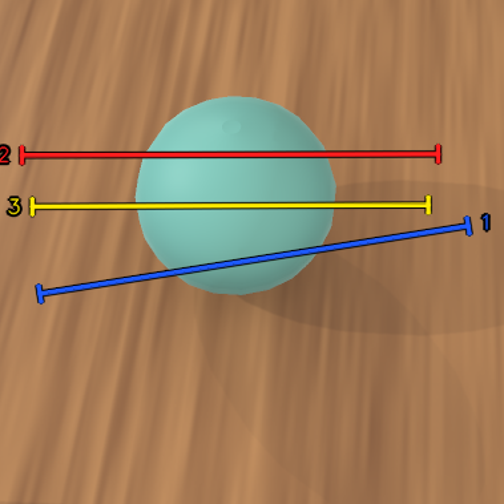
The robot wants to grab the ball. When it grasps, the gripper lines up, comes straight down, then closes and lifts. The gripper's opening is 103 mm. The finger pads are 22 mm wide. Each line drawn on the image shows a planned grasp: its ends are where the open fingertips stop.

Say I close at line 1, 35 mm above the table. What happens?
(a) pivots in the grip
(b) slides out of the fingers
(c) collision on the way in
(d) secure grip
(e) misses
b
